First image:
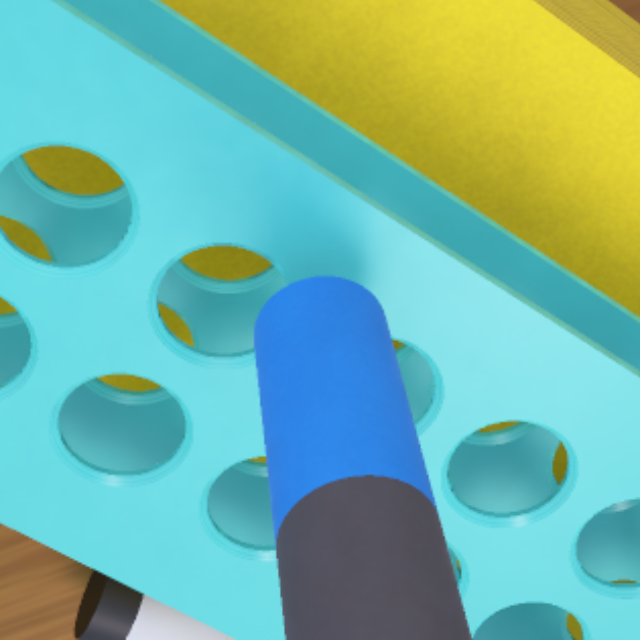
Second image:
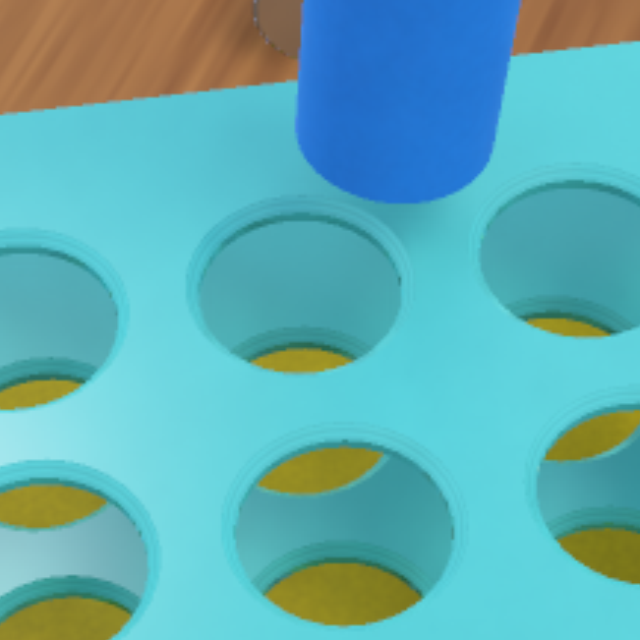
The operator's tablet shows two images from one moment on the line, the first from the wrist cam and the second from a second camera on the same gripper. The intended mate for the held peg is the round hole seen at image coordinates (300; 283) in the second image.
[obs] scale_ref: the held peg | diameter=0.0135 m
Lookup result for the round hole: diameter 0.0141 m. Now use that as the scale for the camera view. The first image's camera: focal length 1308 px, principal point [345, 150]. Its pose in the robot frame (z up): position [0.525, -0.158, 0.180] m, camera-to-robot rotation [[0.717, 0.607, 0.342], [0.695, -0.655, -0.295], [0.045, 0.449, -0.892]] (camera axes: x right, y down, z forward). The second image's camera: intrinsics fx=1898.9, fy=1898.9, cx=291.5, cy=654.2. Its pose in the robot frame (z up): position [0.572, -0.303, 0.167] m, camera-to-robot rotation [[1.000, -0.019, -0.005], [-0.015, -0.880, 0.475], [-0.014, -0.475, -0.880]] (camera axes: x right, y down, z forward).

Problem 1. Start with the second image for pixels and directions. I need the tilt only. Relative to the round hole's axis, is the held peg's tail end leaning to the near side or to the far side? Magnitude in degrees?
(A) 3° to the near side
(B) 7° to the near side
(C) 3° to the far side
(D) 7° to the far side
C
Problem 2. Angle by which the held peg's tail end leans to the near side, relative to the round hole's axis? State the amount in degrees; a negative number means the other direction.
-3
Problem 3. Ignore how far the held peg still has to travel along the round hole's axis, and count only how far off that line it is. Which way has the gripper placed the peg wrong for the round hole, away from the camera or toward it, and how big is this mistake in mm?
Away from the camera, 8 mm.
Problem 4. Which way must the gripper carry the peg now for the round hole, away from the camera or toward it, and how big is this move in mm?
Toward the camera, 8 mm.
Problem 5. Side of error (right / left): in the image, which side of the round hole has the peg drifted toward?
Right
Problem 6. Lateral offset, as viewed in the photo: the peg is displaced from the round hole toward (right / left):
Right
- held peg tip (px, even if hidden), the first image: [318, 321]
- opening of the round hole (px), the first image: [223, 307]
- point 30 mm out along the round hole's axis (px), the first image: [209, 505]
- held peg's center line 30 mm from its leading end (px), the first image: [357, 530]
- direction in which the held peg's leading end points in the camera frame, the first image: [-0.12, -0.45, 0.88]
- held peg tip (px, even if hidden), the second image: [392, 152]
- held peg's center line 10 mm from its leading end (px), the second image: [406, 36]
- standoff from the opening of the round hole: 4 mm
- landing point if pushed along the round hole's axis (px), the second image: [390, 197]
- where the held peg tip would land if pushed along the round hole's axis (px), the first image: [317, 297]
